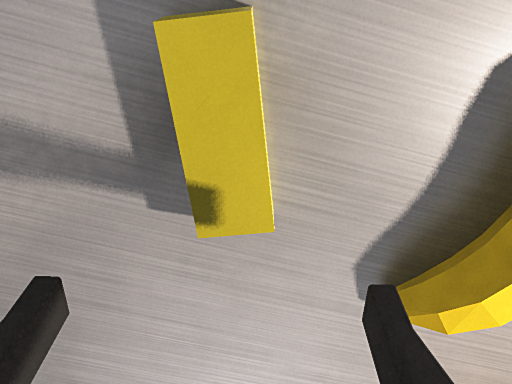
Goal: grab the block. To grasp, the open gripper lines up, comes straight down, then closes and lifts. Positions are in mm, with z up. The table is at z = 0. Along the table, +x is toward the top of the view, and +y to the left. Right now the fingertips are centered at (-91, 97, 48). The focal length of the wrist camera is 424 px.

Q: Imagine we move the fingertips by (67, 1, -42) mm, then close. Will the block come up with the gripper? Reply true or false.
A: true

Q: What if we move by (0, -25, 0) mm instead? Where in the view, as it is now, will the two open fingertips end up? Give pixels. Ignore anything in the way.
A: (159, 295) and (458, 303)

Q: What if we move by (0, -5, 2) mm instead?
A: (83, 301) and (385, 308)

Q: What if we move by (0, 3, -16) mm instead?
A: (78, 258) and (343, 265)

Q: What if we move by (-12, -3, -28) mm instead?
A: (114, 264) and (350, 270)

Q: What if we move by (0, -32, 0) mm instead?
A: (184, 296) and (482, 303)

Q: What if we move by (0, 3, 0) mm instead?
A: (55, 295) and (353, 302)
